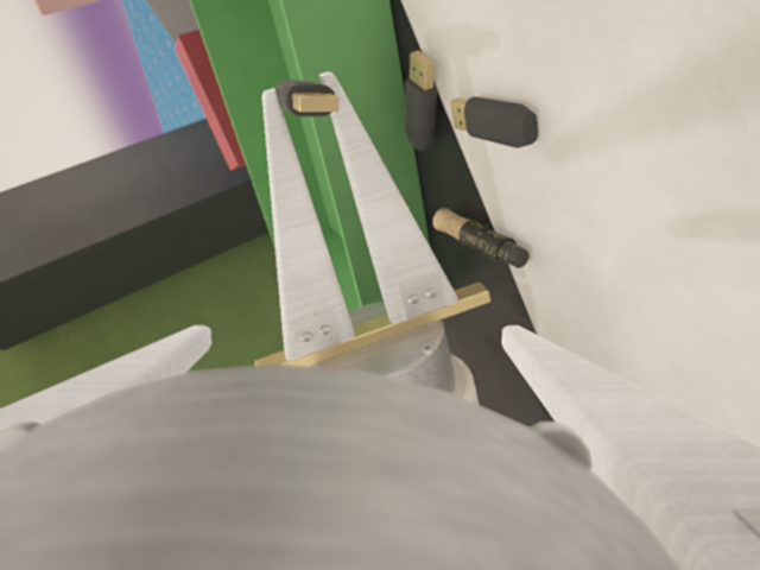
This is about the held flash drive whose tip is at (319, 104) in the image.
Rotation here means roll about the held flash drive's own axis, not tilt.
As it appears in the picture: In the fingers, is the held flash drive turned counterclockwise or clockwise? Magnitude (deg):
clockwise, 17°
